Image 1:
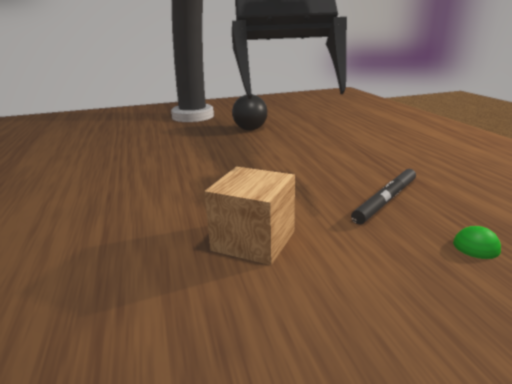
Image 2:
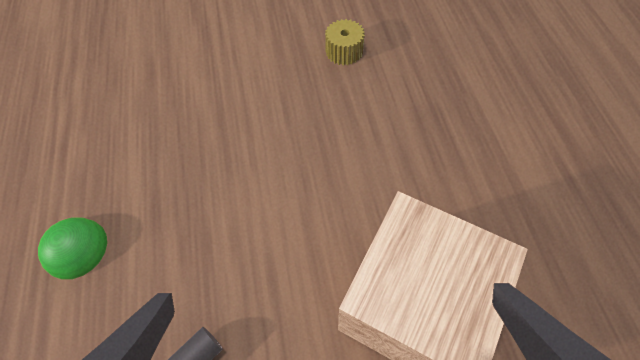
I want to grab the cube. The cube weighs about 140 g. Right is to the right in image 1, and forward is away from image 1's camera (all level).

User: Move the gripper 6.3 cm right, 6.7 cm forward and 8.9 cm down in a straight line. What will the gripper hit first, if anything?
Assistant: Nothing
